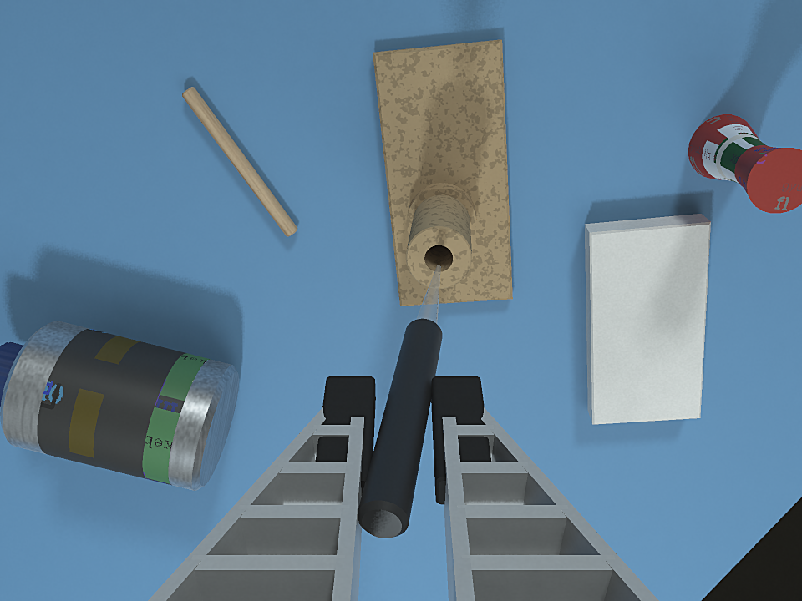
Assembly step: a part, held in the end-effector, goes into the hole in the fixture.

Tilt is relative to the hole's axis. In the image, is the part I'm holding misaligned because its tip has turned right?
Yes

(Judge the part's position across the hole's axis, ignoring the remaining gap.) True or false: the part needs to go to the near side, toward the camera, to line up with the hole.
True

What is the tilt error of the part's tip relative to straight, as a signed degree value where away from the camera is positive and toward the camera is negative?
-8°

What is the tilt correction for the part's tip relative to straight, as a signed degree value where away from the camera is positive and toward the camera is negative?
+8°

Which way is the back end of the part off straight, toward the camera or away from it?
Away from the camera, by 8°.
